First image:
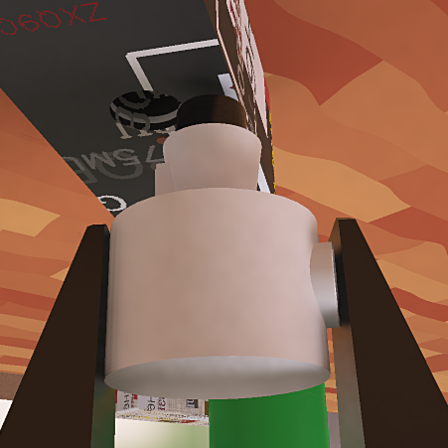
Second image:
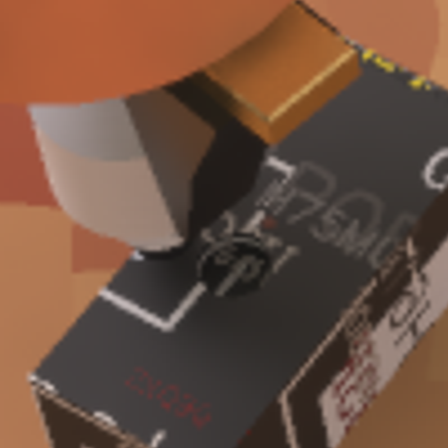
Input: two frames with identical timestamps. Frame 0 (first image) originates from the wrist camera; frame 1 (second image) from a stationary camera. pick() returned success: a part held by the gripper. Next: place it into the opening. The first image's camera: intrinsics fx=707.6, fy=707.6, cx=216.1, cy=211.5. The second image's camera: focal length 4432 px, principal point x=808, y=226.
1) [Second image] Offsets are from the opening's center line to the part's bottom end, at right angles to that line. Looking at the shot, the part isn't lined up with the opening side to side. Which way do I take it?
Right
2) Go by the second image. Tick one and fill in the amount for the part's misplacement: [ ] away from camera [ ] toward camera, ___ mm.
Away from camera, 5.9 mm
